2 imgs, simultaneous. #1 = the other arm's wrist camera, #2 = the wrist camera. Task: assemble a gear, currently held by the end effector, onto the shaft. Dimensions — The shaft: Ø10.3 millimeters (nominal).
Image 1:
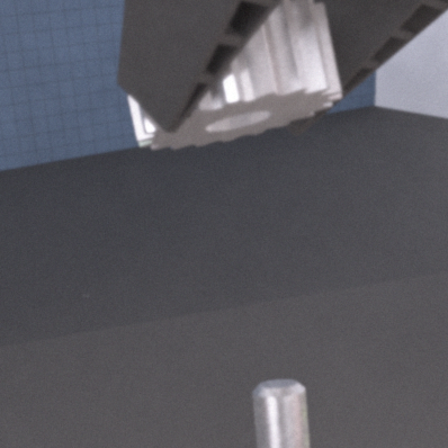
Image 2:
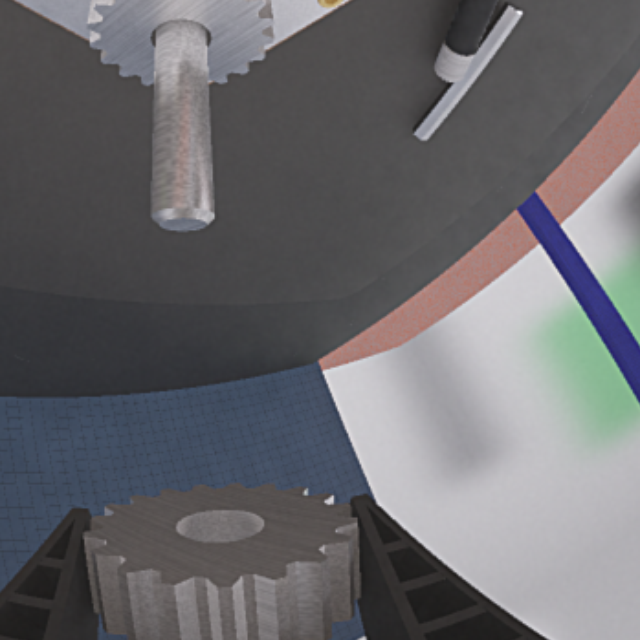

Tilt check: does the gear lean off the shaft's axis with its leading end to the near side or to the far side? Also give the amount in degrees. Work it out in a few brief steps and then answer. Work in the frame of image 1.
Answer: If it were straight, the gear would be seen about 96° from end-on
It's seen about 100° from end-on
Its back end leans 100 - 96 = 4° to the far side, so its leading end points to the near side
So: Near side, 4°
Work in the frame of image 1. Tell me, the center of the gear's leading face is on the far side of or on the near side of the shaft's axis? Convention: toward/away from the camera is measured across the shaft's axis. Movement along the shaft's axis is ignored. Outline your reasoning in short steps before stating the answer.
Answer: Image 1: leading end at [238, 121], shaft at [278, 383]
Image 2: leading end at [220, 525], shaft at [183, 224]
Let g be the gap along the axis, d the offset away from image 1's camera, and s the offset to the right in image 1
s ≈ -3.3 mm
In image 1 it looks 48.7 mm out along the axis: 0.97 g + 0.23 d = 48.7
In image 2 it looks 3.3 mm across the axis (right is positive): -0.8 d - 0.6 s = 3.3
Solving: g = 50.6 mm, d = -1.6 mm
So: Near side
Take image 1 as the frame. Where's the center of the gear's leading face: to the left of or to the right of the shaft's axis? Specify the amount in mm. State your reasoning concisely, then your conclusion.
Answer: Leading end at [238, 121], shaft at [278, 383]
Gap along the axis ≈ 50.4 mm
Pushed straight on, it lands at [261, 387]
Its miss has a component of 16.9 px left
Scale that way ≈ 5.16 px/mm
Offset = 16.9 / 5.16 = 3.3 mm
So: Left, 3.3 mm
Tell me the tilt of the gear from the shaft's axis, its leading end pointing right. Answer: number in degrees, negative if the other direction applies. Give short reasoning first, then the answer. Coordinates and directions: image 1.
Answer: Leading end at [238, 121]
10 mm back along its center line: [227, 67]
If it were straight, that would be at [234, 65]
The difference has a component of 6.8 px left
At about 5.48 px/mm, that's 6.8 / 5.48 = 1.2 mm
Its back end leans asin(1.2 / 10) = 7° that way, so its leading end points right
So: 7
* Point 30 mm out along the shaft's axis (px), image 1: [265, 230]
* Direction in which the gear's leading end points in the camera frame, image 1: [0.21, 0.98, 0.06]
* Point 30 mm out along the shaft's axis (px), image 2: [189, 408]
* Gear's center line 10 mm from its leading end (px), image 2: [224, 574]
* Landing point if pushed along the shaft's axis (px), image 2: [203, 227]
